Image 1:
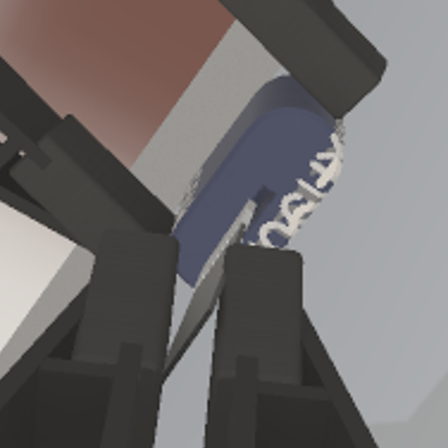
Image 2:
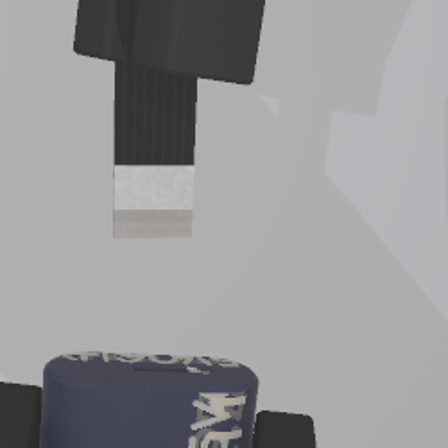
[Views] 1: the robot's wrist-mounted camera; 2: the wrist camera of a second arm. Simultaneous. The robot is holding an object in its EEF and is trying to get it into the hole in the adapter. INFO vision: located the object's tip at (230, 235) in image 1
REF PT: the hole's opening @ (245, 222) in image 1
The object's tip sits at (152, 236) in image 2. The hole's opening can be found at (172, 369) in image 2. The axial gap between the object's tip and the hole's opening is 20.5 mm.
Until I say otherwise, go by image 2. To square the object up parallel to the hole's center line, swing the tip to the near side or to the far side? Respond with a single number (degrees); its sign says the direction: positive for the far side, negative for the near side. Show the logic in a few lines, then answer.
If it were straight, the object would be seen about 76° from end-on
It's seen about 70° from end-on
Its rear end leans 76 - 70 = 6° to the near side, so its tip points to the far side
=> -6

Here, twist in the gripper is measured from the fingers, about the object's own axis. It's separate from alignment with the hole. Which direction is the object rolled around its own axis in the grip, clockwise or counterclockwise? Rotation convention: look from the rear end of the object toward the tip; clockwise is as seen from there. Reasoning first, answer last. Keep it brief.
Across its tip, its midline runs from (113, 237) to (190, 236)
Square in the fingers, that would run from (119, 243) to (184, 230)
So it's rolled about 26° clockwise
=> Clockwise

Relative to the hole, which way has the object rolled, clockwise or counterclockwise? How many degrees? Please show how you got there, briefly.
Across its tip, its midline runs from (113, 237) to (190, 236)
Matched to the hole, that would run from (113, 236) to (191, 236)
So it's rolled about 2° counterclockwise
=> 2° counterclockwise

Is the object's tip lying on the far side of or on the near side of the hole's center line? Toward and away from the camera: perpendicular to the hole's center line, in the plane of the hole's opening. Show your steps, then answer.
Image 2: tip at (152, 236), hole at (172, 369)
Image 1: tip at (230, 235), hole at (245, 222)
Let g be the gap along the axis, d the offset away from image 2's camera, and s the offset to the right in image 2
s ≈ -4.4 mm
In image 2 it looks 17.6 mm out along the axis: 0.94 g + 0.34 d = 17.6
In image 1 it looks -1.6 mm across the axis (right is positive): 0.83 d - 0.55 s = -1.6
Solving: g = 20.5 mm, d = -4.8 mm
=> Near side
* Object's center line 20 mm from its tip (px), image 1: (209, 284)
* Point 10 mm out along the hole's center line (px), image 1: (240, 250)
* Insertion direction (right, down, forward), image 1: [-0.04, -0.41, 0.91]
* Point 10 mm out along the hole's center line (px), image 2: (178, 303)
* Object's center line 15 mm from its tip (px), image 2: (155, 127)
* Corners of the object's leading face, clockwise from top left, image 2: (112, 235), (190, 234), (191, 237), (113, 238)
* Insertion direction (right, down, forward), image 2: [-0.13, 0.92, 0.36]
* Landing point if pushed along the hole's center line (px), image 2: (140, 377)
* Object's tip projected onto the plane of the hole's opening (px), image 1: (241, 178)
